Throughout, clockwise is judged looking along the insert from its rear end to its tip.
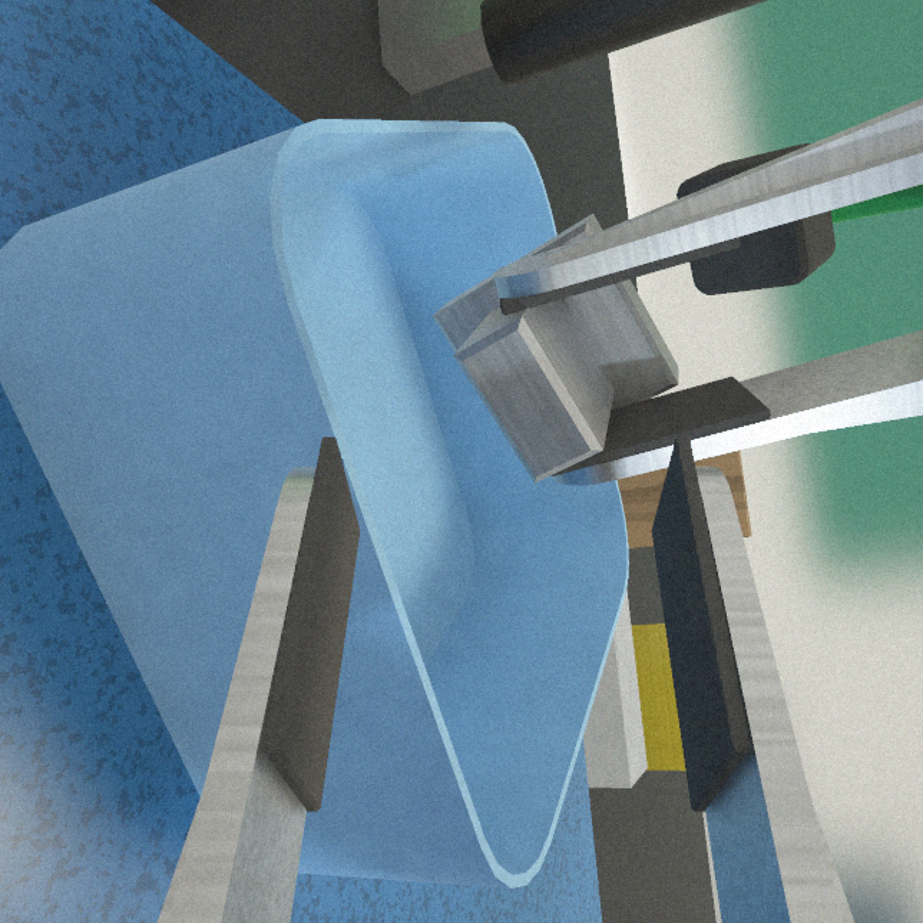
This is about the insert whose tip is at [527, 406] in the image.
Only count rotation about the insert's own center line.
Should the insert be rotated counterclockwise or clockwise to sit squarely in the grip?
counterclockwise
